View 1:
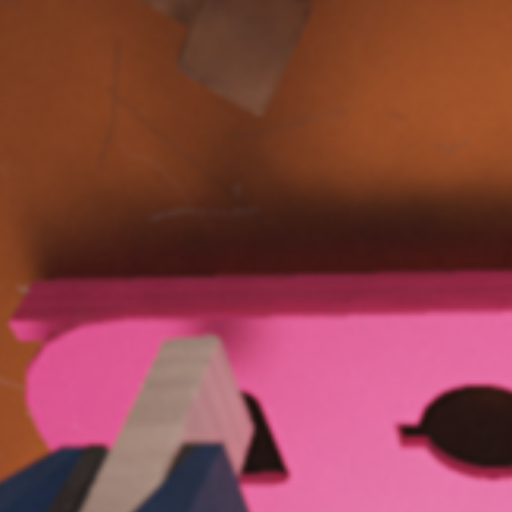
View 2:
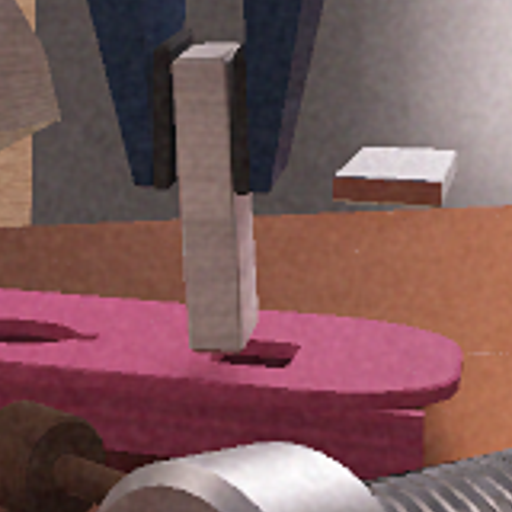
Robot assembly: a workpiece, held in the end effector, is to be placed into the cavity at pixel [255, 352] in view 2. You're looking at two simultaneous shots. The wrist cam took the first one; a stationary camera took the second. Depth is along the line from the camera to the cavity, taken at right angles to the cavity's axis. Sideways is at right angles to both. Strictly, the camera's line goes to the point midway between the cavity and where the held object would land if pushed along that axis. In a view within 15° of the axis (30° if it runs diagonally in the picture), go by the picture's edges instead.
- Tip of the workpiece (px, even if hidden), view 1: (210, 384)
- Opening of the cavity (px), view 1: (237, 439)
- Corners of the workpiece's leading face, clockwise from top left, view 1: (169, 340), (216, 337), (248, 424), (205, 427)
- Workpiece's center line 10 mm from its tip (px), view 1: (191, 433)
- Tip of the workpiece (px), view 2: (224, 338)
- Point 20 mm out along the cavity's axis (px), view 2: (258, 209)
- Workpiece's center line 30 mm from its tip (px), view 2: (211, 114)
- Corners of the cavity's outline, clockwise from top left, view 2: (226, 337), (302, 343), (286, 369), (205, 361)
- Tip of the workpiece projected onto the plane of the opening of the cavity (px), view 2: (223, 370)
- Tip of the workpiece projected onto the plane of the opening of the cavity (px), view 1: (219, 362)

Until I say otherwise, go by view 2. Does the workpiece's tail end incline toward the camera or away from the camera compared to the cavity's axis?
Toward

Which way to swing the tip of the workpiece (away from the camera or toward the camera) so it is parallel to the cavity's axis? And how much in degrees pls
Toward, 5 degrees

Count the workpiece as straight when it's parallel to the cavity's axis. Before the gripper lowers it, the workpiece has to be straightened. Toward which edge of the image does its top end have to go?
Right

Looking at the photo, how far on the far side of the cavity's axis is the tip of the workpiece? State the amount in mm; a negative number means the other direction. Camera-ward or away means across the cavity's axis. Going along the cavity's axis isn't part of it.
-13.6
